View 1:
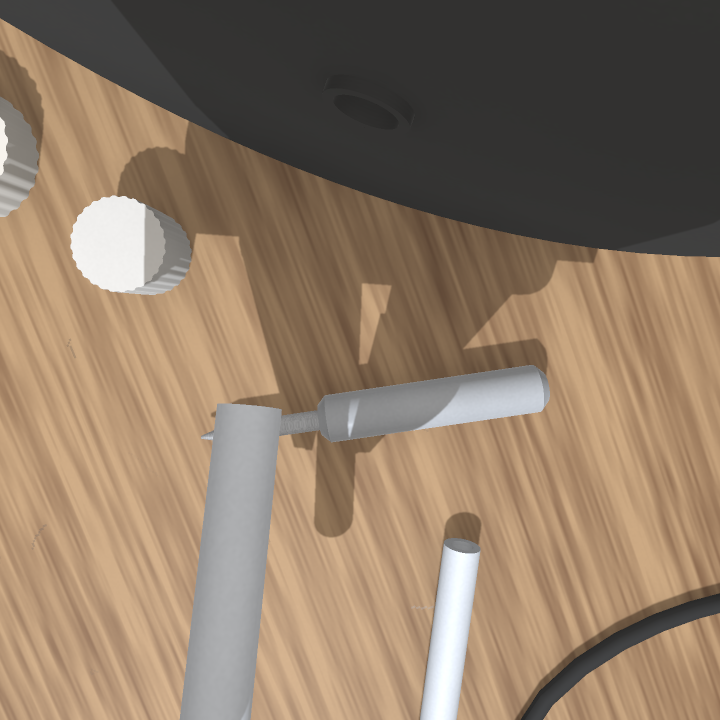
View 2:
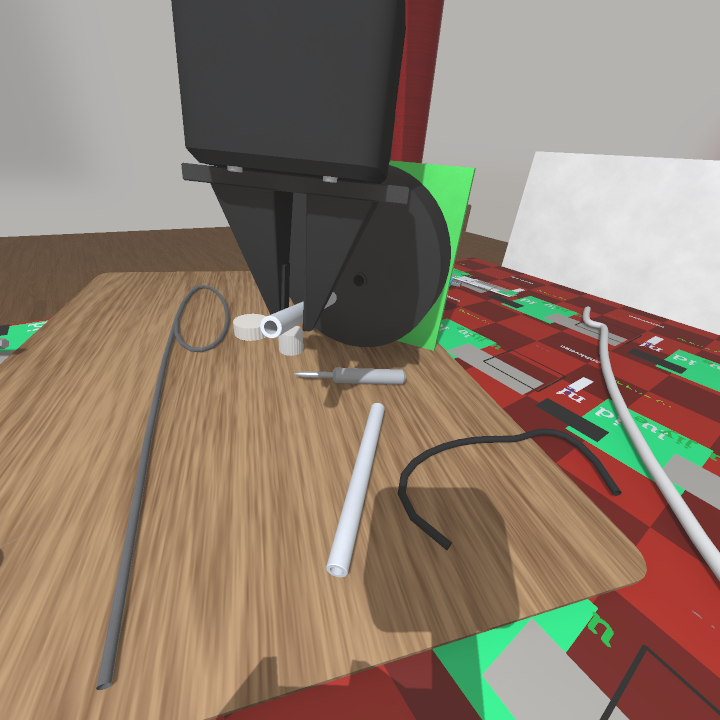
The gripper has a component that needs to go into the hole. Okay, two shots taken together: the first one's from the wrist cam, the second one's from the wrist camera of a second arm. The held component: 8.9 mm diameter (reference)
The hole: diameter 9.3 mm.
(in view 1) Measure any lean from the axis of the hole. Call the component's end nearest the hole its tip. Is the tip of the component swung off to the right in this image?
No.

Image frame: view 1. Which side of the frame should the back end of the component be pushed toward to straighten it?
Left

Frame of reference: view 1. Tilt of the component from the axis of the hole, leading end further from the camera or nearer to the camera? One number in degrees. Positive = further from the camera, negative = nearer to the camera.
16

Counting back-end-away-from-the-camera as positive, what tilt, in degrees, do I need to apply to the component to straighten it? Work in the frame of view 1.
16 degrees

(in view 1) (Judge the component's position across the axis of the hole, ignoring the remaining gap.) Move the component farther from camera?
No

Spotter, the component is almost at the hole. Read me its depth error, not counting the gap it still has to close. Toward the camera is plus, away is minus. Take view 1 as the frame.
-1.1 mm
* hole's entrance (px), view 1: [366, 112]
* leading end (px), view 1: [249, 407]
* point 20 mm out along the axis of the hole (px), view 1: [315, 257]
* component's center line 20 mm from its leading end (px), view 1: [233, 556]
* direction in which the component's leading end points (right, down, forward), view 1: [0.08, -0.98, 0.16]
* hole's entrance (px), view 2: [358, 280]
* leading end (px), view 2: [330, 297]
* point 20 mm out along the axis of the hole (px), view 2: [347, 287]
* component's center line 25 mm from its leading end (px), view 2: [321, 302]
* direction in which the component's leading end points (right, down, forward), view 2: [0.15, -0.30, 0.94]
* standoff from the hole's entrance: 42.5 mm
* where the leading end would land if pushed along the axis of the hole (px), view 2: [356, 281]
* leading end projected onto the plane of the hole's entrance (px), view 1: [352, 110]

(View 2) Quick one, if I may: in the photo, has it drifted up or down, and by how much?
Down, 0.8 mm

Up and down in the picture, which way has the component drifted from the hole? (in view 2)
Down

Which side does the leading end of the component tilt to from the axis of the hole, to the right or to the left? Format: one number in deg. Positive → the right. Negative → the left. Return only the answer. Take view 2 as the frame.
-16

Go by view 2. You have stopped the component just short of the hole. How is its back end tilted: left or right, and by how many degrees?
Right, 16°
